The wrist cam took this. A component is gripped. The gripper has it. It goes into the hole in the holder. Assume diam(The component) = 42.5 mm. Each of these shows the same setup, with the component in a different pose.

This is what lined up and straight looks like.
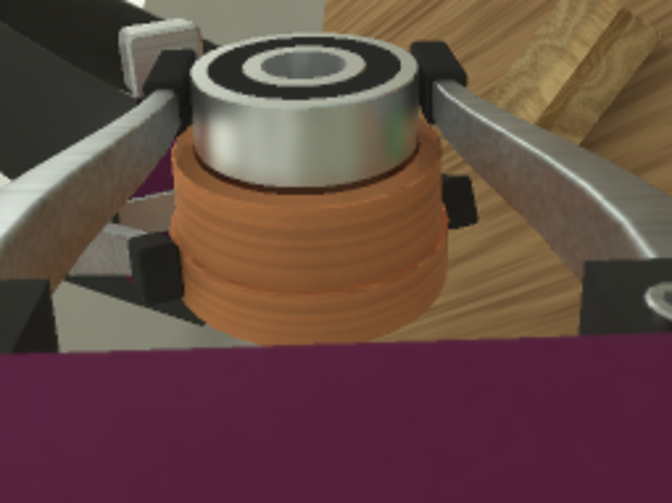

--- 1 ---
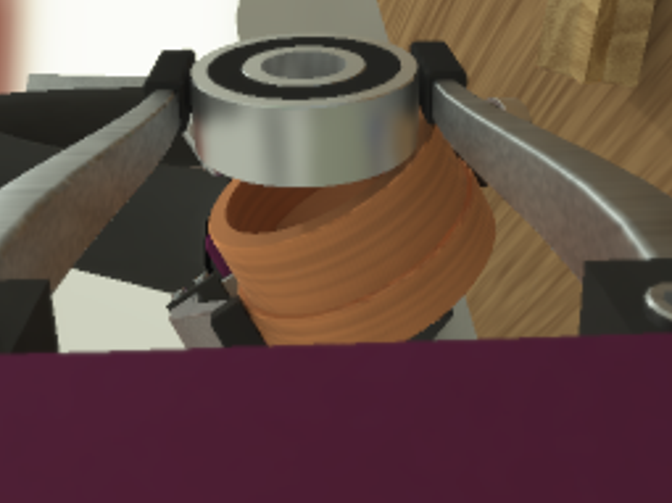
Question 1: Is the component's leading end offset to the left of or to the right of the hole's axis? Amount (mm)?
right, 1 mm
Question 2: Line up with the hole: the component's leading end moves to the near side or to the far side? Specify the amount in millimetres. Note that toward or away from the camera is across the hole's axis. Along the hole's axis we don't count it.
far side, 7 mm
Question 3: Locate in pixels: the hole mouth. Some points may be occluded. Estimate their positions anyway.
(318, 164)

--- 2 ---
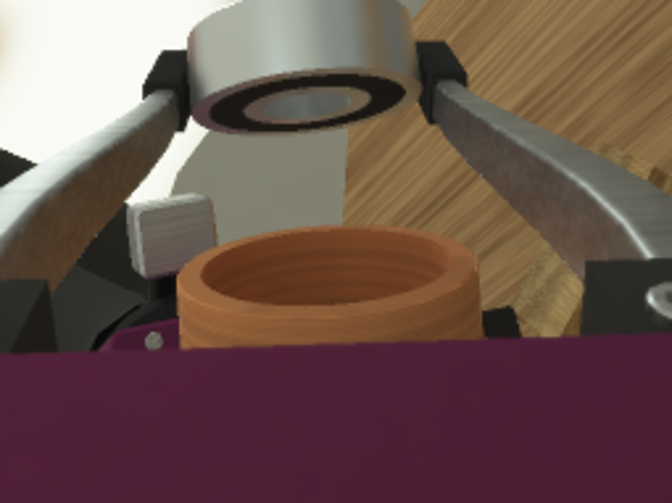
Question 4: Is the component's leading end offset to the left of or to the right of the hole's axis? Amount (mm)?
left, 1 mm
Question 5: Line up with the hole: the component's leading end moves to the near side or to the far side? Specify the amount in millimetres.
near side, 7 mm
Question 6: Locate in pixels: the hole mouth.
(325, 261)

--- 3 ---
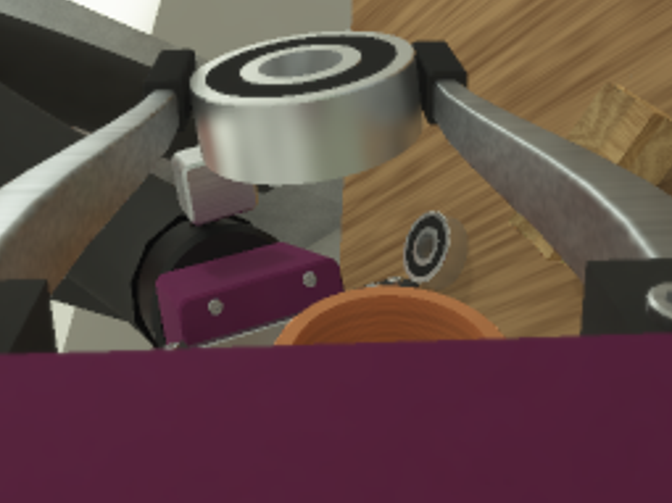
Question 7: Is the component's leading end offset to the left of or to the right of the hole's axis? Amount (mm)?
left, 13 mm
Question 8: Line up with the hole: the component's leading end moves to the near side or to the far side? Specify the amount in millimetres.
far side, 1 mm
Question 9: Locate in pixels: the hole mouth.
(390, 357)

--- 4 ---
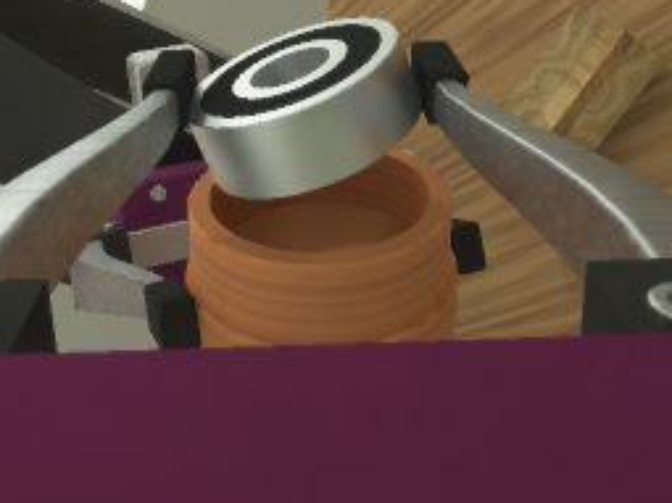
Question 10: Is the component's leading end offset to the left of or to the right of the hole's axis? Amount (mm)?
0 mm
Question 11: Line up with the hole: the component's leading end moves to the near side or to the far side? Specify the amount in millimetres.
0 mm
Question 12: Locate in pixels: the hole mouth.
(318, 190)

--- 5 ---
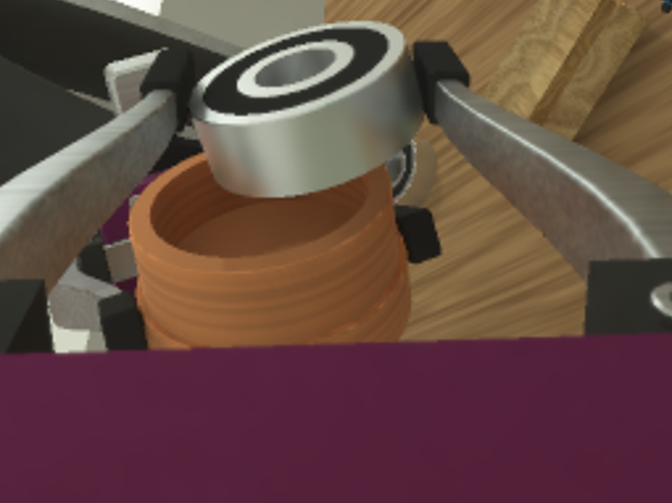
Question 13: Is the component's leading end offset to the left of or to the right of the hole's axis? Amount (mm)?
right, 13 mm
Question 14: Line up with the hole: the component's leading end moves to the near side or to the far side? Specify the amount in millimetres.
near side, 1 mm
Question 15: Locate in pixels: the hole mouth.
(260, 192)

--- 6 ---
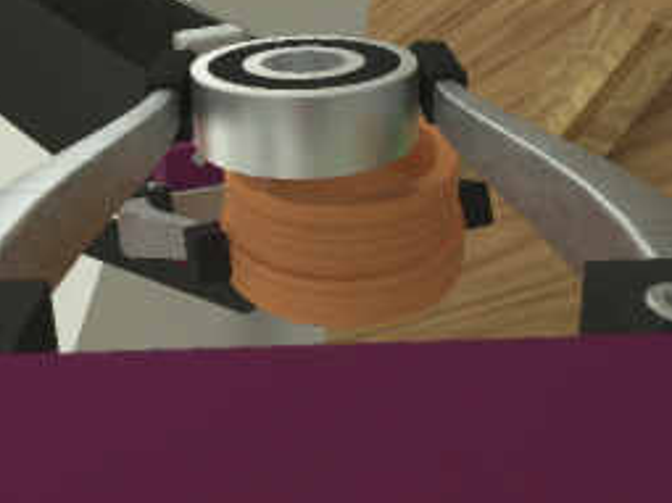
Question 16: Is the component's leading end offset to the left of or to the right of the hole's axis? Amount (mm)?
left, 7 mm
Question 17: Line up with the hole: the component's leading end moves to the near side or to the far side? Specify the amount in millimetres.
far side, 19 mm
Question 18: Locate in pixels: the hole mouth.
(339, 146)

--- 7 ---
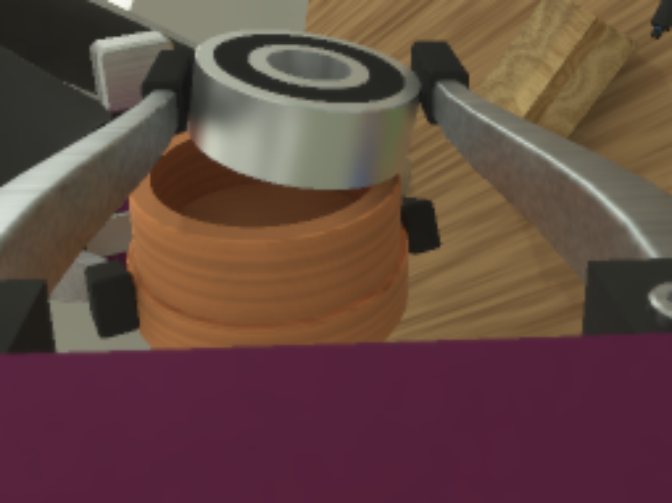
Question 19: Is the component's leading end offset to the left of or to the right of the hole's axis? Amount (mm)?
right, 7 mm
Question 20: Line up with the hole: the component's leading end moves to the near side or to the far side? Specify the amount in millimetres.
near side, 3 mm
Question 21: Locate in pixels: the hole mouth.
(264, 167)
